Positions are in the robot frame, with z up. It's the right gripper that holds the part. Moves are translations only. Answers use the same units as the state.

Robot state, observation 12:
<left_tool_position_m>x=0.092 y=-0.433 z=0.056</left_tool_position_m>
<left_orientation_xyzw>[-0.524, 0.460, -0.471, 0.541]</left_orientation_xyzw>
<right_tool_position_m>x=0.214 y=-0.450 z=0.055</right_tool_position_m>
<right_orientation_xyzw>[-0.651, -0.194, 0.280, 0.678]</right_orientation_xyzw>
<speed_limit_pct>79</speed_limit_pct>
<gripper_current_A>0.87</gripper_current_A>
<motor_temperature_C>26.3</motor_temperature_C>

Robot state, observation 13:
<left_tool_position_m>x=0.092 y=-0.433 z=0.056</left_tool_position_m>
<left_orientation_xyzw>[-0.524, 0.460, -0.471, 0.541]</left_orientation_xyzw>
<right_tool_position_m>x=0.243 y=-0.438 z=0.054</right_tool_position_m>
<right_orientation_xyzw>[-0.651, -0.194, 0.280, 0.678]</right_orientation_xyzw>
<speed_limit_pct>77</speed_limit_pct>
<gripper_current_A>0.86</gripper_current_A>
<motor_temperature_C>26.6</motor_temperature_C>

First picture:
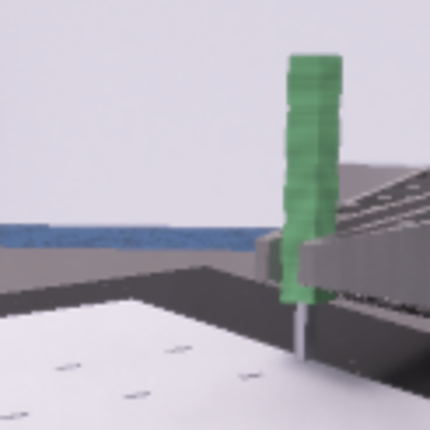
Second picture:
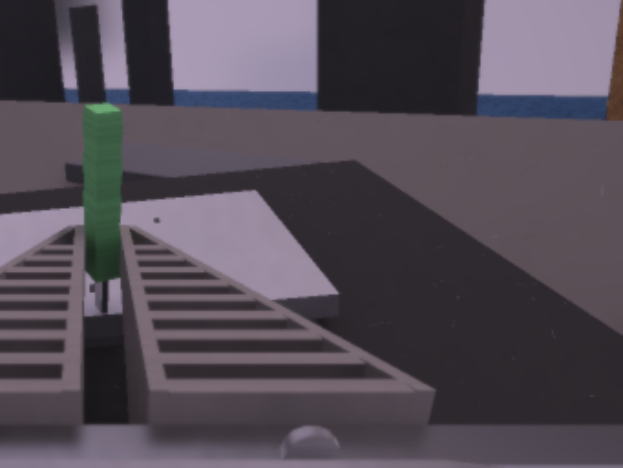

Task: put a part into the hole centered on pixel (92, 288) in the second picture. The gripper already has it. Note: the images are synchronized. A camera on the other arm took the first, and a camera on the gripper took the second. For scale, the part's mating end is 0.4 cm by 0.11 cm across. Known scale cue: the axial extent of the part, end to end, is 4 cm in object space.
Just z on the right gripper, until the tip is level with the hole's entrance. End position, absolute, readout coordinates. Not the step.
x=0.243 y=-0.438 z=0.054
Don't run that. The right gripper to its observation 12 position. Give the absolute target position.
x=0.214 y=-0.450 z=0.055
